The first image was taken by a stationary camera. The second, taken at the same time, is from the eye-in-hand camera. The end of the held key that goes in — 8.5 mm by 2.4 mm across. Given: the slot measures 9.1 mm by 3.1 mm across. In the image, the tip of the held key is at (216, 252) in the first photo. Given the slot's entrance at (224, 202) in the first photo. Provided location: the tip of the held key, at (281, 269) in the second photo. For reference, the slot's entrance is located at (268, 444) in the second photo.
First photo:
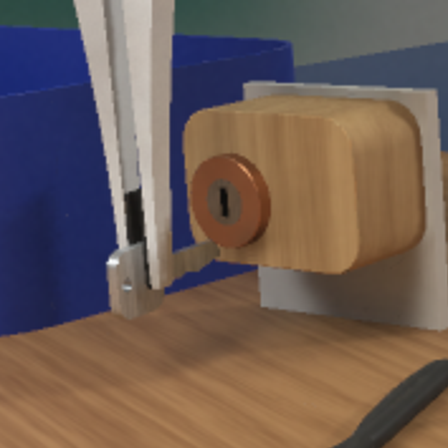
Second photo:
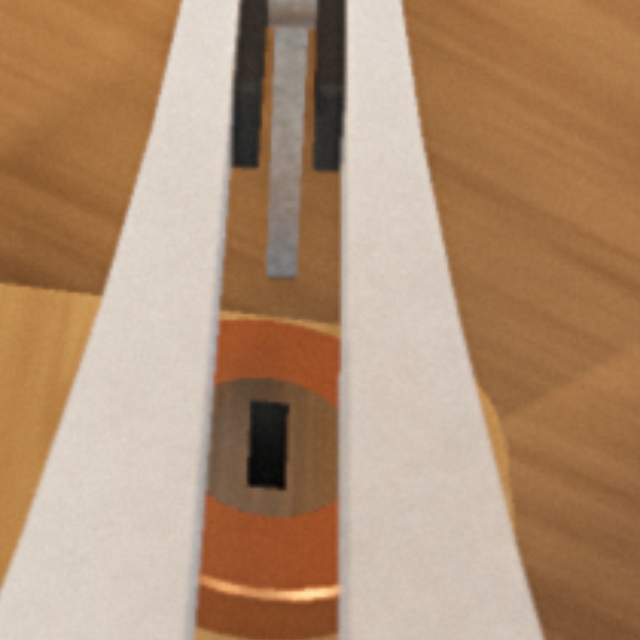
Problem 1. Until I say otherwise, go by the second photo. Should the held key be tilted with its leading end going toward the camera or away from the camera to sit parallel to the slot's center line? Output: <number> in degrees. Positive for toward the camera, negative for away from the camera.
+1
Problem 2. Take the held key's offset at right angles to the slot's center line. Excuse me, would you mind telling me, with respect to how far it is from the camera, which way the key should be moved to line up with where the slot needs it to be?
Nearer the camera
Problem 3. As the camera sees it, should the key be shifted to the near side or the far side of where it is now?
the near side
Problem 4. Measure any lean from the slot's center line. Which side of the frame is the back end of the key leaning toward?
Left
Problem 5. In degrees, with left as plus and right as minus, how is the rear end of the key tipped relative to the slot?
+6°
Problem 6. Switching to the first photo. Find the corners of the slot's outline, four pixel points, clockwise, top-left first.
(219, 187), (226, 188), (229, 217), (221, 216)
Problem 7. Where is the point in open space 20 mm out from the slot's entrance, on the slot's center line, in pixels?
(178, 215)
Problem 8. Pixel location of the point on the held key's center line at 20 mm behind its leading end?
(175, 266)
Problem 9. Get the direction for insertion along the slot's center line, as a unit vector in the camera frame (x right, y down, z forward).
[0.58, -0.19, 0.79]
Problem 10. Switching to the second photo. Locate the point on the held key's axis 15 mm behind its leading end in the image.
(287, 121)
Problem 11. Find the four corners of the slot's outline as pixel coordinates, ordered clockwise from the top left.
(250, 399), (288, 404), (286, 491), (245, 486)
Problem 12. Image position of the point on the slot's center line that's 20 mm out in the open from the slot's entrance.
(306, 244)
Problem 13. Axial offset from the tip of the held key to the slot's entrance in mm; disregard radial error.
5.2 mm
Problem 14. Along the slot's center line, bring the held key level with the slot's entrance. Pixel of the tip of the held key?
(272, 317)
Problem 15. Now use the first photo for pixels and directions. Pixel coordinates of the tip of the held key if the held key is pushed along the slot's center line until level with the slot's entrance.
(228, 248)
